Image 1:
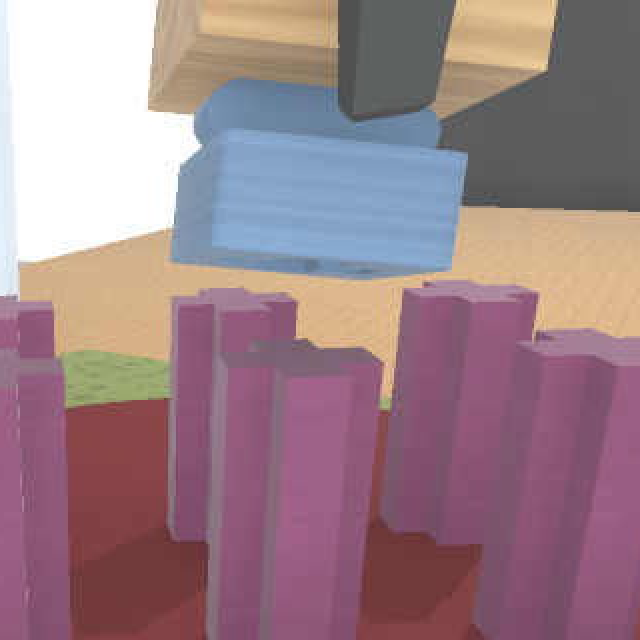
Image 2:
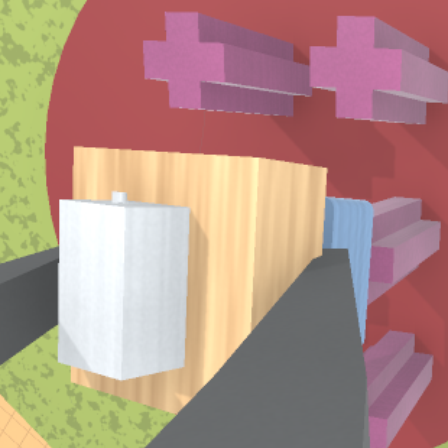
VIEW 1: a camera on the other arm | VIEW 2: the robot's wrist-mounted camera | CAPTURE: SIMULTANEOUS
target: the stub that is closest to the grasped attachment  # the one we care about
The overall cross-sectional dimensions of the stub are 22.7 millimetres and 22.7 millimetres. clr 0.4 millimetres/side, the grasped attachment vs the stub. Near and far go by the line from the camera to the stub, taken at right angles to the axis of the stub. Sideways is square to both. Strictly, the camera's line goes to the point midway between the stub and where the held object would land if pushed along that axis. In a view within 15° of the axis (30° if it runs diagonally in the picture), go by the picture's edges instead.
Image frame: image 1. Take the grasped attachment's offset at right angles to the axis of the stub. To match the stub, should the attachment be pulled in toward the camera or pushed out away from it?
Pulled in

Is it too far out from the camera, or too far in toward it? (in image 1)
Too far out from the camera, 5.3 mm.

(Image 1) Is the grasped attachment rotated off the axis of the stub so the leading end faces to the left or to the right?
left

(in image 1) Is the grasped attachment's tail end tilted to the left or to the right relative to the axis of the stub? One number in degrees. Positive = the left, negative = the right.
-3

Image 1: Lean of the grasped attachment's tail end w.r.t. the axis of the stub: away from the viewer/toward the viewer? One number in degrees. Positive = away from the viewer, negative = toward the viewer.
+14

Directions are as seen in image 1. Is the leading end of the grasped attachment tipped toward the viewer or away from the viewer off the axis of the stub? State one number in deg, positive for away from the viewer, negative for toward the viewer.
-14

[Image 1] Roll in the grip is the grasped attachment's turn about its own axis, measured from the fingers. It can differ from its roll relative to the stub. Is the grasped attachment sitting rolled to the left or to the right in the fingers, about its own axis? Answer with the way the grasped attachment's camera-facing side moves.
left
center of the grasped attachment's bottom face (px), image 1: (296, 266)
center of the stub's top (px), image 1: (297, 357)
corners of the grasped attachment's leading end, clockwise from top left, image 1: (166, 262), (211, 247), (457, 270), (363, 280)
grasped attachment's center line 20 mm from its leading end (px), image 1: (313, 126)
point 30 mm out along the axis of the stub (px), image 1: (312, 144)
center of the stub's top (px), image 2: (350, 261)
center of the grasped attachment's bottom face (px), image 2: (308, 267)
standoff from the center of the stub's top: 12.5 mm
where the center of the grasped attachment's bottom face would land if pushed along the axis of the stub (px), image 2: (330, 257)
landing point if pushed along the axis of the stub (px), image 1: (291, 348)
